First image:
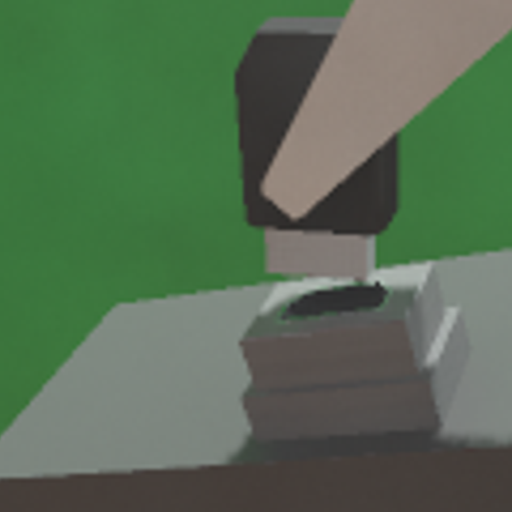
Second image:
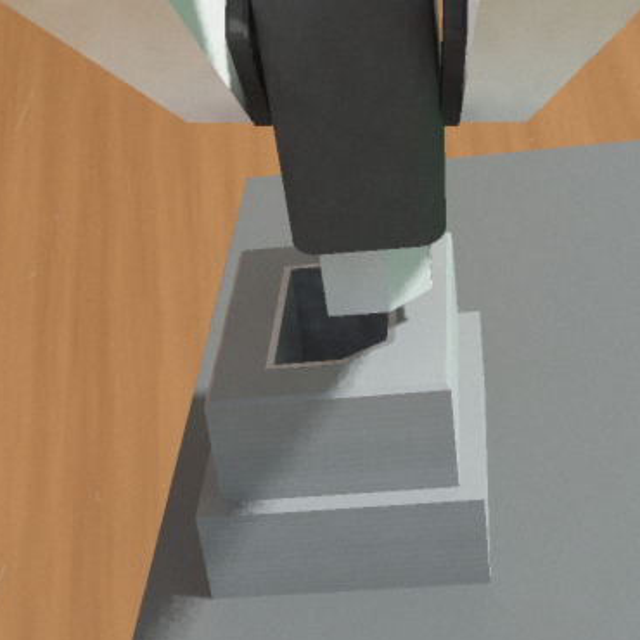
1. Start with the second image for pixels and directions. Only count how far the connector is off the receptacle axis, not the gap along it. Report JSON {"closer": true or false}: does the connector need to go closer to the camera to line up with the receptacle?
{"closer": true}

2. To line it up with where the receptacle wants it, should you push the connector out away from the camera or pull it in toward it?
Pull in

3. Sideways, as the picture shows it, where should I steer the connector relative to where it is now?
Further left

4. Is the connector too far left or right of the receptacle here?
right

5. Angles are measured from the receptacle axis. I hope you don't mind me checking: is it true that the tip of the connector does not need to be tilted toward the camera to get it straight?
No

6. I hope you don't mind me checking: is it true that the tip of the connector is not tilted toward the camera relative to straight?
Yes

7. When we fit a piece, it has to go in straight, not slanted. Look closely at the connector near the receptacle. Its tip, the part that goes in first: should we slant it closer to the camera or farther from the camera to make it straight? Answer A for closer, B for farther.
A
